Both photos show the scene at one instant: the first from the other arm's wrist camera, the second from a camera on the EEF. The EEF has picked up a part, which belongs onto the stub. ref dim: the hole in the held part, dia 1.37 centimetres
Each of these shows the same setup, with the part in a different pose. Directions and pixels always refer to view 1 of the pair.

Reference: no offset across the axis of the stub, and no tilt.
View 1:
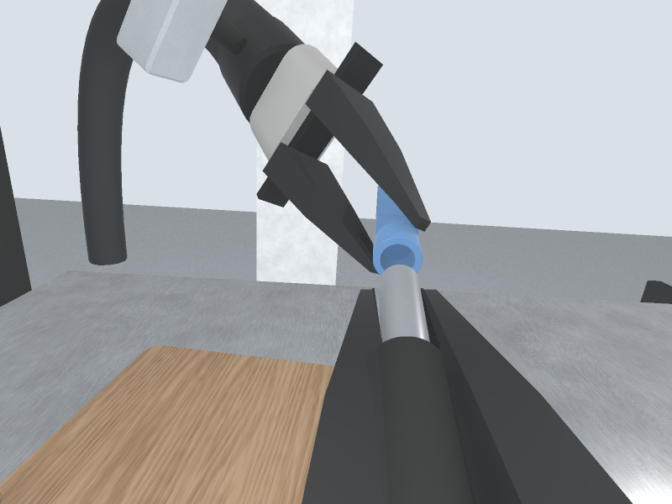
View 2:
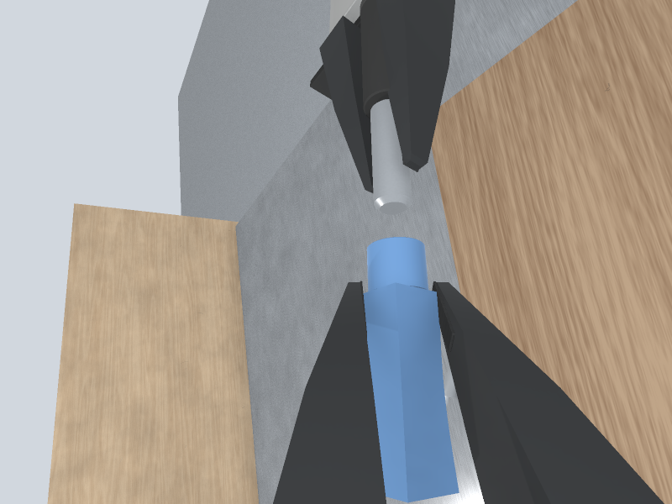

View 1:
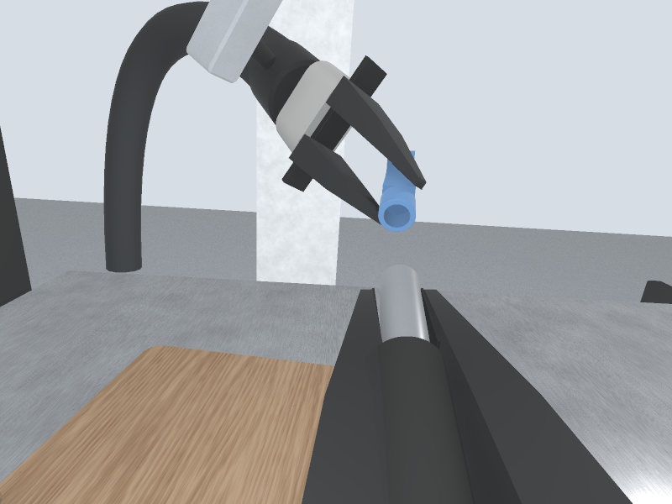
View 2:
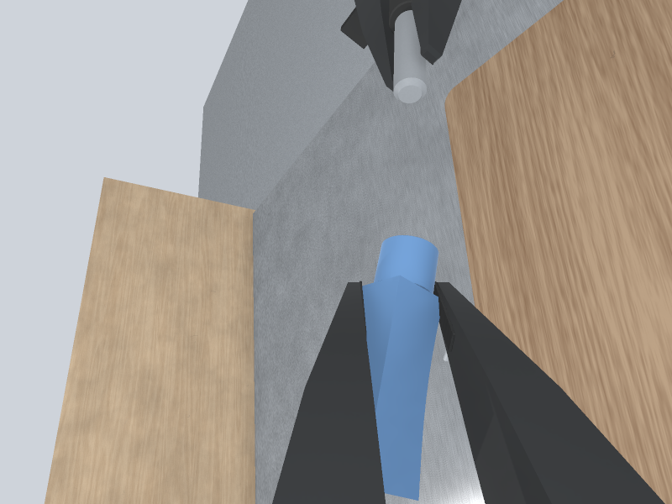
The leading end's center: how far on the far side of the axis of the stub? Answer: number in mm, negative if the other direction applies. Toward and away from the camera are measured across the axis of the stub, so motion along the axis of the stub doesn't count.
+2
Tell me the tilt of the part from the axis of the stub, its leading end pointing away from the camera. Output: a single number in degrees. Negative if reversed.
+8.5
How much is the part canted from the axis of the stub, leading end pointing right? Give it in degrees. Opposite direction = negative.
-4.6

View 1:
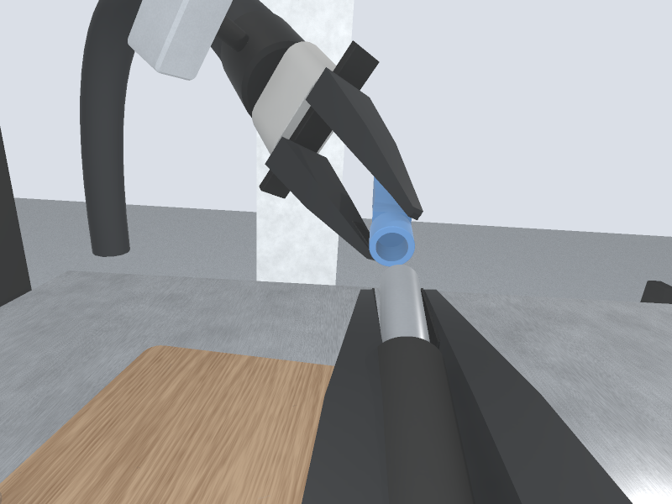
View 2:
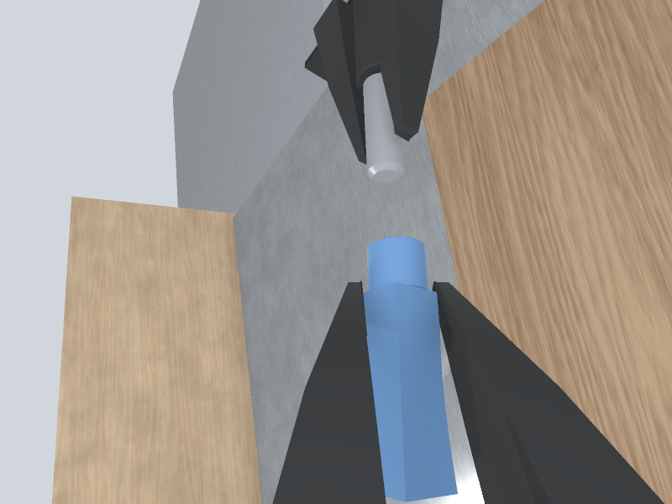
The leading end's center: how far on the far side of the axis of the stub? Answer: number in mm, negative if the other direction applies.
+1
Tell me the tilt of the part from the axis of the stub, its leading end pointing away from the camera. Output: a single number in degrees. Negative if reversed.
+2.3
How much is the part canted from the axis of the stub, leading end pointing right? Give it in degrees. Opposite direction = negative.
+0.2
